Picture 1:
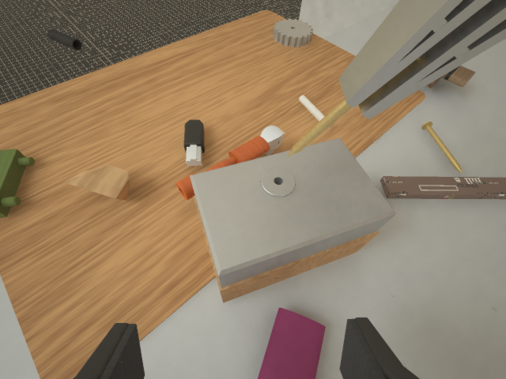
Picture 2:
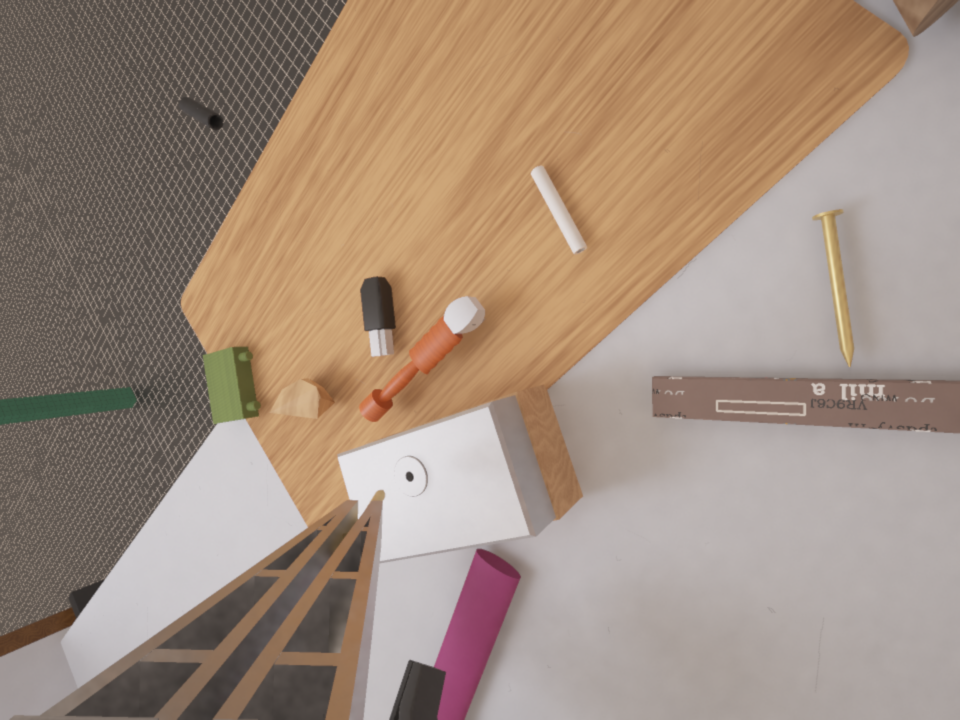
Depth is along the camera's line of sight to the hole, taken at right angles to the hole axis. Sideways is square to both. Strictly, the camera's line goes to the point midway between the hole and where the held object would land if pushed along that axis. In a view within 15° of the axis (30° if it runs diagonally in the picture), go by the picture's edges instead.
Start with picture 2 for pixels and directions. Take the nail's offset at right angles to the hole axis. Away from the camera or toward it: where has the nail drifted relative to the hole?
Toward it
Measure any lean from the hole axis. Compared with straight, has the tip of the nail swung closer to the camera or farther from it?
farther
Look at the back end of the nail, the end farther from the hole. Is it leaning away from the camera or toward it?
Toward it
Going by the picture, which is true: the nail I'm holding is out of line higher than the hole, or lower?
lower
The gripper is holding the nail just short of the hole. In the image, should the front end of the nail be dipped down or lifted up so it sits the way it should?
down
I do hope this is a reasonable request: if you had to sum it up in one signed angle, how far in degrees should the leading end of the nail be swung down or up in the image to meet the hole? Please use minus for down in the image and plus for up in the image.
-12°
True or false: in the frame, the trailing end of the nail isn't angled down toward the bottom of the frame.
False
